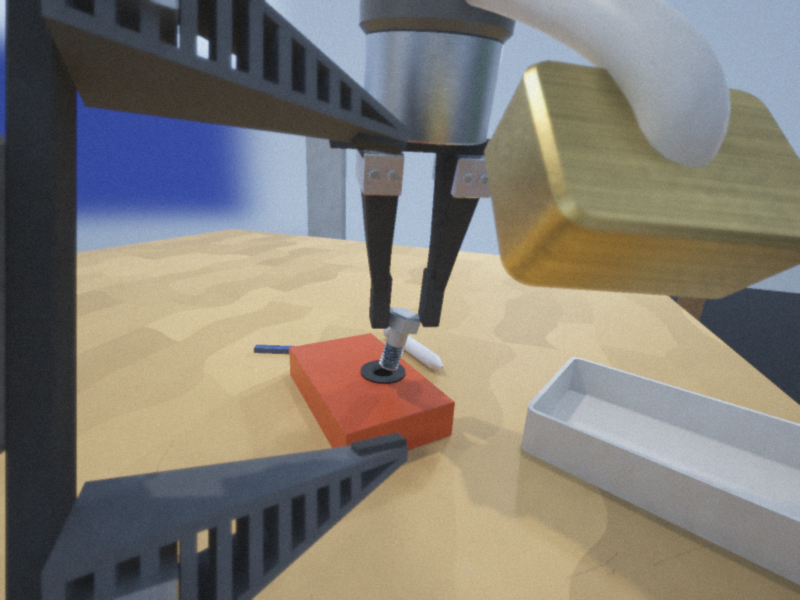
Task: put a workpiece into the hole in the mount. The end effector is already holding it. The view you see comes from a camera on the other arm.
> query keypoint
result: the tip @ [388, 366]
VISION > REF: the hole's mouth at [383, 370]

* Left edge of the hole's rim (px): [373, 369]
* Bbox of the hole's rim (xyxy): [373, 365, 392, 375]
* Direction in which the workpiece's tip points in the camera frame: [-0.29, 0.93, 0.23]
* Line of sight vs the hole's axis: 61 deg
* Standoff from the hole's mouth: 9.9 mm
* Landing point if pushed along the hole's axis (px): [387, 380]
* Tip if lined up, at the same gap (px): [383, 356]
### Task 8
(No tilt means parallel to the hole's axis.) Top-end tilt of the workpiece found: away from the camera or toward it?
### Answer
The top end is tilted 4° away from the camera.
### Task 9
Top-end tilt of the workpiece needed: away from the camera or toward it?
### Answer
The top end needs tilting 4° toward the camera.
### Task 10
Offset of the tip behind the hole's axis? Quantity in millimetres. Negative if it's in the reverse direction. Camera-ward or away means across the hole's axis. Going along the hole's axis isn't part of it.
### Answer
-12.5
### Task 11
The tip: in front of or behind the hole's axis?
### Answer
In front
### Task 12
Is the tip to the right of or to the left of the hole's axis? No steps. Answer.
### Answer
Right
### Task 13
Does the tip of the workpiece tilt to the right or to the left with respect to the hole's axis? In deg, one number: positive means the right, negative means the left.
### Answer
-15
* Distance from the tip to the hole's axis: 12.8 mm
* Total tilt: 15 deg
